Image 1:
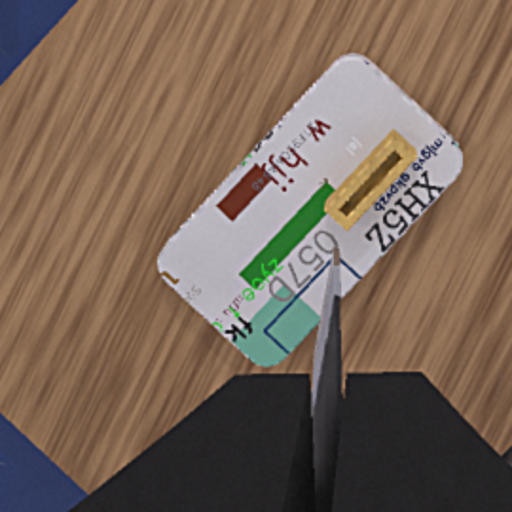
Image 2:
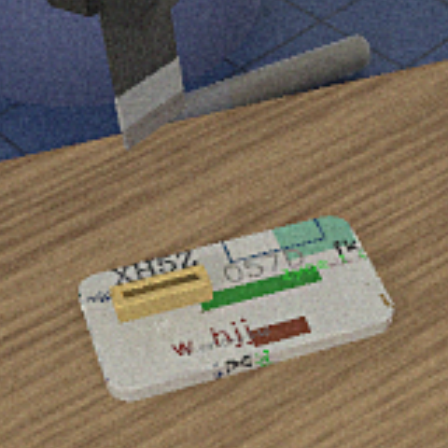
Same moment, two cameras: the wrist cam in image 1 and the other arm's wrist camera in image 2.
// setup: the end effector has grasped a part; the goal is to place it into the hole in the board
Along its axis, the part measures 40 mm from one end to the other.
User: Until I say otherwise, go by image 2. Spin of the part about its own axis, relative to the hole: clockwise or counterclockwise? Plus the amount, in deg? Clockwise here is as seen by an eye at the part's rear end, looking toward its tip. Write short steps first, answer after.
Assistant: Across its tip, its midline runs from [126, 149] to [184, 108]
Matched to the hole, that would run from [114, 138] to [196, 118]
So it's rolled about 33° counterclockwise
So: Counterclockwise, 33°

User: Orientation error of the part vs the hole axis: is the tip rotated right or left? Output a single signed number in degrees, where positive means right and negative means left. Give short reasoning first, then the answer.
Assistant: Tip at [155, 128]
10 mm back along its center line: [146, 76]
If it were straight, that would be at [149, 79]
The difference has a component of 2.0 px left
At about 6.0 px/mm, that's 2.0 / 6.0 = 0.3 mm
Its rear end leans asin(0.3 / 10) = 2° that way, so its tip points right
So: 2

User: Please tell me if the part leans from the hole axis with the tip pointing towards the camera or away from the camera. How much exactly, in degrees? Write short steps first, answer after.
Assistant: If it were straight, the part would be seen about 52° from end-on
It's seen about 58° from end-on
Its rear end leans 58 - 52 = 6° away from the camera, so its tip points towards the camera
So: Towards, 6°

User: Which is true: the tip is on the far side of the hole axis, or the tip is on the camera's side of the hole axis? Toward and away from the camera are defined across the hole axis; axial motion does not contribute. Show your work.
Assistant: Image 2: tip at [155, 128], hole at [160, 284]
Image 1: tip at [326, 301], hole at [370, 184]
Let g be the gap along the axis, d the offset away from image 2's camera, and s the offset to the right in image 2
s ≈ 3.2 mm
In image 2 it looks 26.7 mm out along the axis: 0.7 g + 0.71 d - 0.01 s = 26.7
In image 1 it looks -5.0 mm across the axis (right is positive): 0.65 d - 0.76 s = -5.0
Solving: g = 42.2 mm, d = -4.0 mm
So: Camera's side
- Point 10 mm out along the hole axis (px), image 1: [369, 206]
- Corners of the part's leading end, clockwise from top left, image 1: [333, 247], [339, 248], [319, 355], [313, 354]
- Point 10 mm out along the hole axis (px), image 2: [155, 249]
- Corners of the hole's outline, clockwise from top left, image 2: [121, 290], [196, 271], [199, 278], [123, 297]
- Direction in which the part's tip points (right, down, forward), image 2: [0.06, 0.65, 0.76]
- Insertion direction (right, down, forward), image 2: [0.01, 0.58, 0.82]
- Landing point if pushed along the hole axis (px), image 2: [177, 296]
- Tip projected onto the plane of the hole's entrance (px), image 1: [345, 178]
